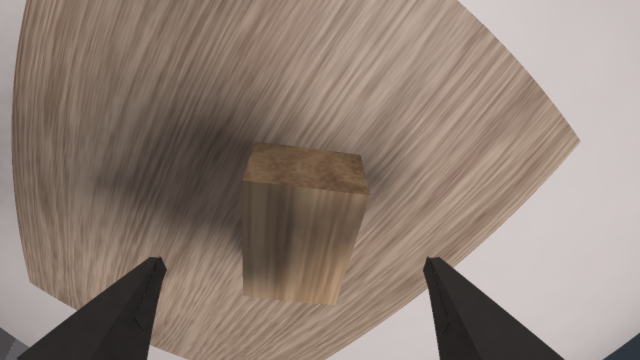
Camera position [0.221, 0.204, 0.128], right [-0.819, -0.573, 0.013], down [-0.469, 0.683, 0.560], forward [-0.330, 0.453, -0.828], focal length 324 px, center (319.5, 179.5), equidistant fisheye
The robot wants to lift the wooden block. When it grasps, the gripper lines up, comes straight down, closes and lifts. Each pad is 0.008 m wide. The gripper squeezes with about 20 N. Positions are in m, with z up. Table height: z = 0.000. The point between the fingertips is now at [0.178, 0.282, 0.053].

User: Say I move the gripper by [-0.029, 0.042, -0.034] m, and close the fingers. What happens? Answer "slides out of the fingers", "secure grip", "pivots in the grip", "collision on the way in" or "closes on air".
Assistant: secure grip

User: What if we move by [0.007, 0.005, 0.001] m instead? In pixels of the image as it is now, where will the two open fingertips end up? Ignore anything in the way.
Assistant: [145, 263] and [403, 266]
